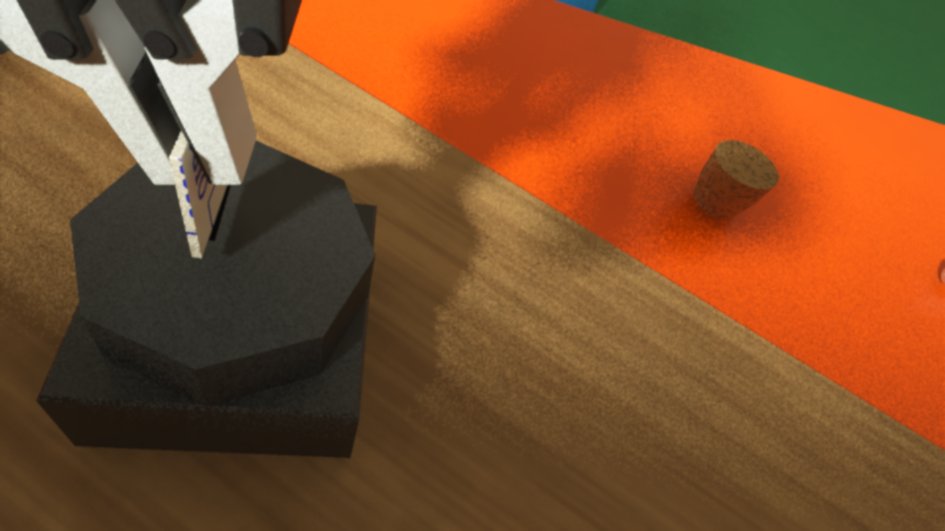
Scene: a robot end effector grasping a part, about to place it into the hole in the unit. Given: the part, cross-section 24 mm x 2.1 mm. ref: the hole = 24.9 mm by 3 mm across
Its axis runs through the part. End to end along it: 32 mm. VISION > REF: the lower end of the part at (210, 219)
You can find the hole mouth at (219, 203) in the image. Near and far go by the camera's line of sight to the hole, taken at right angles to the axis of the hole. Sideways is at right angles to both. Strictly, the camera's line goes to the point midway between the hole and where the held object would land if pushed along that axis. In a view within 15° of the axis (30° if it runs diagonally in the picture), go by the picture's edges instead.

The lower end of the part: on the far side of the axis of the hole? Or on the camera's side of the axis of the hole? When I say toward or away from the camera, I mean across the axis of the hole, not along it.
camera's side

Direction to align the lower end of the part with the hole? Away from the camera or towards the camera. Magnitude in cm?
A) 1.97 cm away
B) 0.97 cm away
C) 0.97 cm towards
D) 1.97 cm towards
B
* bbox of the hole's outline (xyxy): [202, 168, 235, 241]
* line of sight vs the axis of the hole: 41.6°
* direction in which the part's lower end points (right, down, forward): [-0.24, 0.58, 0.78]
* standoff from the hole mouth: 0.56 cm
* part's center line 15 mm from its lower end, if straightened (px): (203, 176)
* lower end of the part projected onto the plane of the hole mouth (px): (213, 233)
